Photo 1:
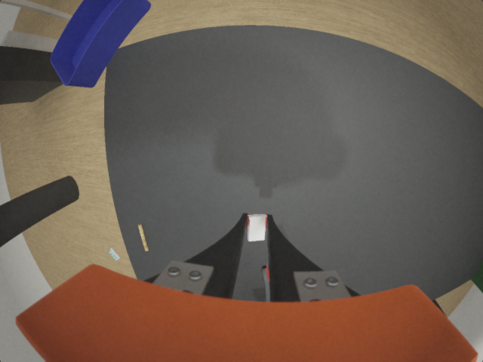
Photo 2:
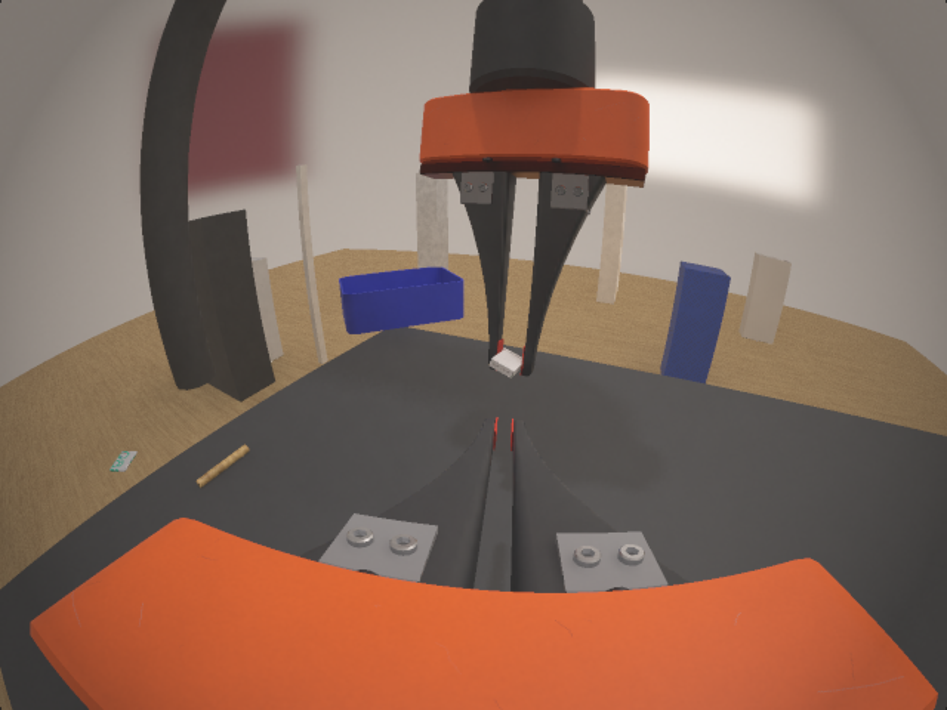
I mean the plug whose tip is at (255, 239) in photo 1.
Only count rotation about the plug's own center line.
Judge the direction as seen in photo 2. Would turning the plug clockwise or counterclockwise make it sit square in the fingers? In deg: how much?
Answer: 19° counterclockwise
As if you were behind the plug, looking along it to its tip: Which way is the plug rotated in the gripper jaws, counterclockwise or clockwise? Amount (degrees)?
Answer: 19° counterclockwise
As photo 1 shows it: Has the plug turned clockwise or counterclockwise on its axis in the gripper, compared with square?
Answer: Counterclockwise
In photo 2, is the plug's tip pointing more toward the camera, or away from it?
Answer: Toward
